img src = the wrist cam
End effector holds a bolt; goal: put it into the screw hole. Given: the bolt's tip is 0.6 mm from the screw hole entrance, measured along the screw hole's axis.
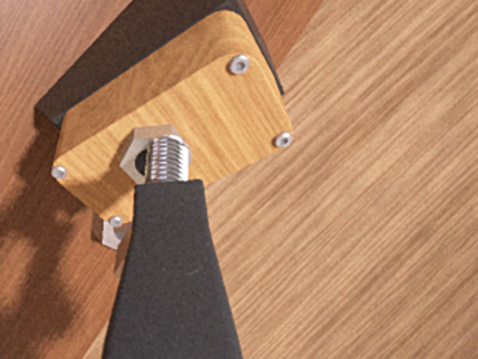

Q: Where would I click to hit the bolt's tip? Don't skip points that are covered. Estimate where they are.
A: (168, 149)
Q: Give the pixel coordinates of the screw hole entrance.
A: (155, 163)
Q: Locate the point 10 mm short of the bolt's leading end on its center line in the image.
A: (166, 166)
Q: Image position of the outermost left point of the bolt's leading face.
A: (149, 149)
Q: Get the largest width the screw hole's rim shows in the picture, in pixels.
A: 42
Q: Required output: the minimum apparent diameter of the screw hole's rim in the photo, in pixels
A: 32
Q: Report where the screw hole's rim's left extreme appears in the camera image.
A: (134, 164)
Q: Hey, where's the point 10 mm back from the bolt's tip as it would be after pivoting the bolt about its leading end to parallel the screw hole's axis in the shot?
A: (168, 166)
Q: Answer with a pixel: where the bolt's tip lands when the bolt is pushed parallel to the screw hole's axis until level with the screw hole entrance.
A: (167, 148)
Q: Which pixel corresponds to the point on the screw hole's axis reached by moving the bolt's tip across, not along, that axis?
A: (155, 164)
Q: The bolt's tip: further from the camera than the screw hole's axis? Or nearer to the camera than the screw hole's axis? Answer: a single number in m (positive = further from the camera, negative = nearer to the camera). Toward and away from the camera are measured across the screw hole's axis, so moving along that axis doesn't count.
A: -0.007
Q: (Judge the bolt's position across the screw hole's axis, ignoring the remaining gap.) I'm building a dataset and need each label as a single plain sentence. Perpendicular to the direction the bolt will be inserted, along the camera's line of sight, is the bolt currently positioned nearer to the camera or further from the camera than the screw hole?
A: It is positioned nearer to the camera.
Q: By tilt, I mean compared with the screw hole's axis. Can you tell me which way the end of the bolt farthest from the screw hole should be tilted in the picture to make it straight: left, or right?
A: Right
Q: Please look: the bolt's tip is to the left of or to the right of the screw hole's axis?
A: right
